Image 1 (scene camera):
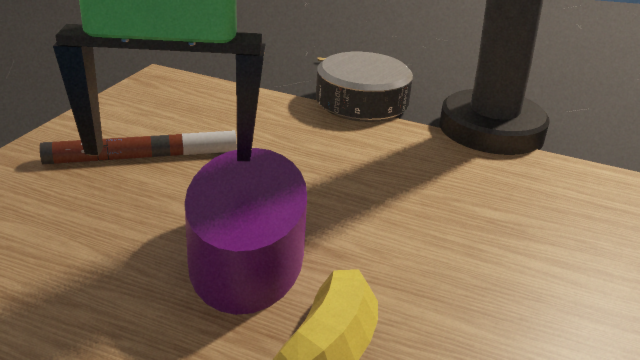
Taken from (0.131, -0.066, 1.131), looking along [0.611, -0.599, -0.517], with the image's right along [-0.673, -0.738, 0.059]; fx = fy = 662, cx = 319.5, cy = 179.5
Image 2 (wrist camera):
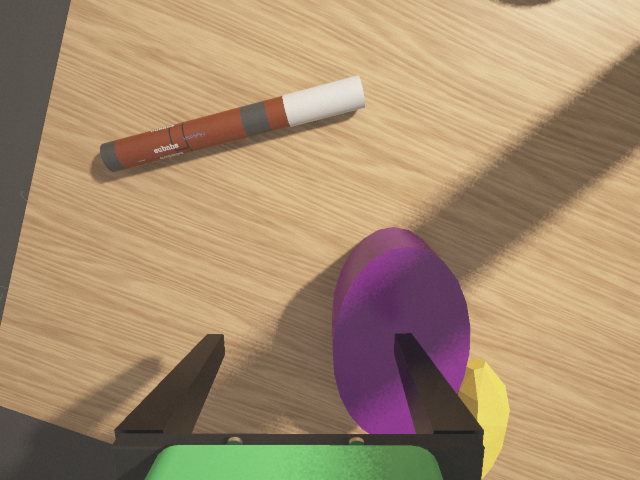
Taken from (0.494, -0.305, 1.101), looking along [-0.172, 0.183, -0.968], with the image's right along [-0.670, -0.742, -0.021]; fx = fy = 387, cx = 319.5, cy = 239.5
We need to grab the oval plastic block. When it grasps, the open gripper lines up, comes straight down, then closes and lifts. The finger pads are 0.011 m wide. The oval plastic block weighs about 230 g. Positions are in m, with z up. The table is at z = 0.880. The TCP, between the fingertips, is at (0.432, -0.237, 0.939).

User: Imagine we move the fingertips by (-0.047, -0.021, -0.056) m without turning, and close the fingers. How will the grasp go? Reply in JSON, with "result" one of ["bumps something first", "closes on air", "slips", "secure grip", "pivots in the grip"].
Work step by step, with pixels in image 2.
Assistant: Open fingertips: (326, 328) and (455, 327)
Their height above the table: 0.003 m
Way in: clear.
The fingers overlap it by 0.040 m from their tips.
Width at the pads: 0.069 m
Once gripped, the pads press on it head-on.
Weight: about 230 g
Center of mass: (393, 331), 0.008 m horizontally from the middle of where it's gripped
The pads can hold that.
Answer: {"result": "secure grip"}
